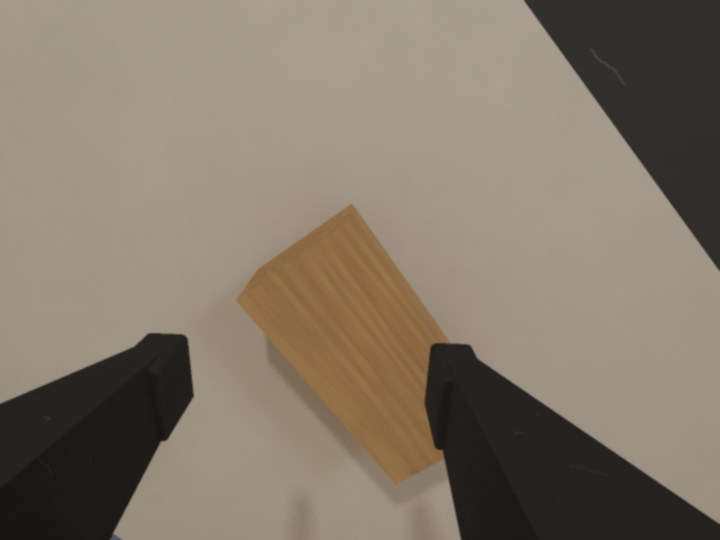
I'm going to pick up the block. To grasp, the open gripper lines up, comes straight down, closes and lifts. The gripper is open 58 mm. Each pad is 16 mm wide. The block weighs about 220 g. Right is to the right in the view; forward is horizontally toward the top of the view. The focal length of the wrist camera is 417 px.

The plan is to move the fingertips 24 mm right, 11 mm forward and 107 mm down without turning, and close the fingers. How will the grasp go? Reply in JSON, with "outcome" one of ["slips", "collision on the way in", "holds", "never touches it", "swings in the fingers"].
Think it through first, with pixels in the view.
Open fingertips: (323, 224) and (443, 229)
Their height above the table: 21 mm
Way in: a finger hits the block at (316, 255).
Answer: {"outcome": "collision on the way in"}
